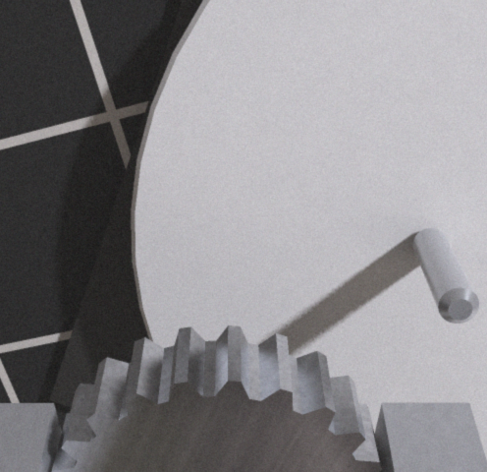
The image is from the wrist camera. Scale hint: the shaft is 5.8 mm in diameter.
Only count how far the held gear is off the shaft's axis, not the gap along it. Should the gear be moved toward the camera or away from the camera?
toward the camera
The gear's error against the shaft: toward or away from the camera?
Away
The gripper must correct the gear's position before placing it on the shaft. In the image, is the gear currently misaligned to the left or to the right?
To the left
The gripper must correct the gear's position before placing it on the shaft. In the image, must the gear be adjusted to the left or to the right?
To the right
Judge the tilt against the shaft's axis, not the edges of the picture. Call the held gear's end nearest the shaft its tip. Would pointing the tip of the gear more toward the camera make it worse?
Yes
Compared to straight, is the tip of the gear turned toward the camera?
Yes
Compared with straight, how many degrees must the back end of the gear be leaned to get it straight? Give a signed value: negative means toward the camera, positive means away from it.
-11.6°
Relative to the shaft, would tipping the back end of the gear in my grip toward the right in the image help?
No
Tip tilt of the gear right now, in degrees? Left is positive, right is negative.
+2.8°
